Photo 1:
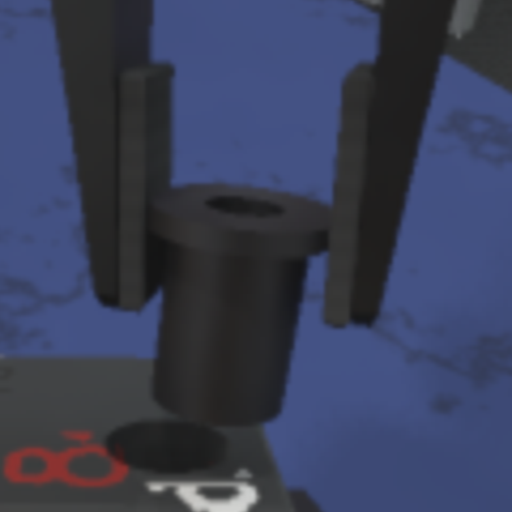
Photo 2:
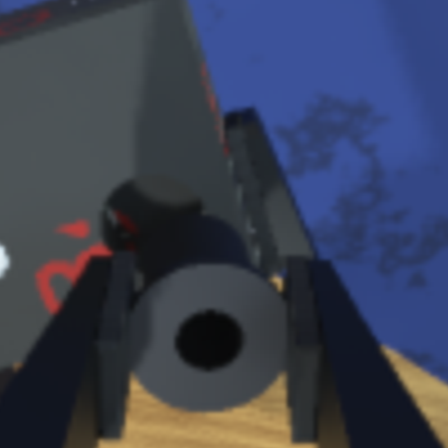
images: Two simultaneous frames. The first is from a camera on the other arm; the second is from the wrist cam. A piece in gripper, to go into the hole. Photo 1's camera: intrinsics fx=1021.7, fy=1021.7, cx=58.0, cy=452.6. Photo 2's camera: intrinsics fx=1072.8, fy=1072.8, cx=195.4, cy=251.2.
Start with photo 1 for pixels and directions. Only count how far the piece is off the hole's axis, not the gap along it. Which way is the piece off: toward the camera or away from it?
Toward the camera, 2.9 mm.
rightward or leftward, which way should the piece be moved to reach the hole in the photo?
leftward
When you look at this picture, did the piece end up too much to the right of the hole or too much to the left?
right
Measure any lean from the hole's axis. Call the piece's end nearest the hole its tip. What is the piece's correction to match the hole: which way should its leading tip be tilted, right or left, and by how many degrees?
Right, 4 degrees
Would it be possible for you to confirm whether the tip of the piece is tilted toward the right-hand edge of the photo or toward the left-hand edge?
It is tilted toward the left-hand edge.
